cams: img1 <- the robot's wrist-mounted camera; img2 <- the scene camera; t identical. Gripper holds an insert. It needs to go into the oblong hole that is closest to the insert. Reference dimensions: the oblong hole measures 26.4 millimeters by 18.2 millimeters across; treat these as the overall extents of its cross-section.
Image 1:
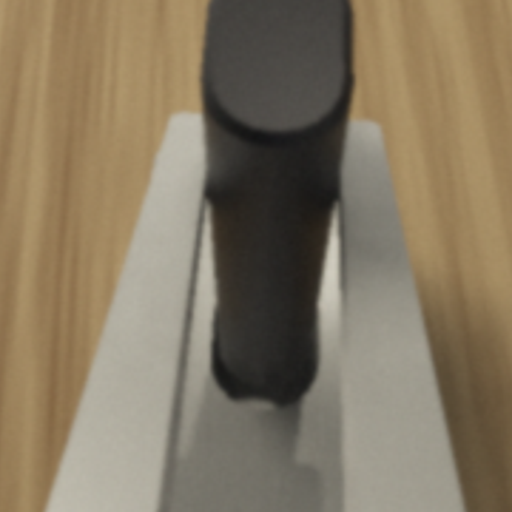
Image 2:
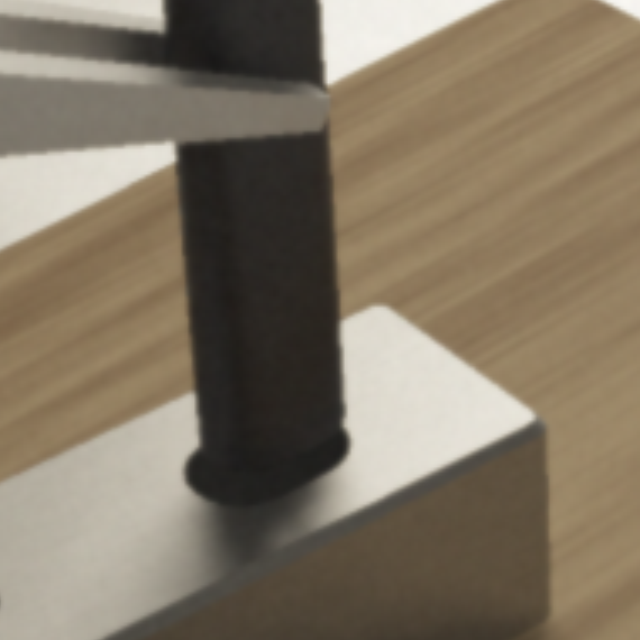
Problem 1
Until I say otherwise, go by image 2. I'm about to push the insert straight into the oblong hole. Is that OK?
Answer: Yes. It's lined up and straight, so push it straight in.
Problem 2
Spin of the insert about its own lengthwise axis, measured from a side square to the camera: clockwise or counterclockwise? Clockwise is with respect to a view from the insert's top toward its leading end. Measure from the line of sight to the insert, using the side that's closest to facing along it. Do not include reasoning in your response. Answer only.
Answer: Counterclockwise
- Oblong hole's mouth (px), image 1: (265, 337)
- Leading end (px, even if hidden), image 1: (266, 324)
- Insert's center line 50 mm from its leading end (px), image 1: (271, 202)
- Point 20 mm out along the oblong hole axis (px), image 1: (267, 299)
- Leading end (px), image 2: (273, 435)
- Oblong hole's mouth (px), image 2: (267, 456)
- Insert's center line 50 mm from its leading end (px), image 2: (252, 149)
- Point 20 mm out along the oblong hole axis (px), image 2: (259, 346)
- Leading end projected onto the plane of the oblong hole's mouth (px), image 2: (274, 453)
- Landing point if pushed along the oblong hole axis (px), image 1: (265, 330)
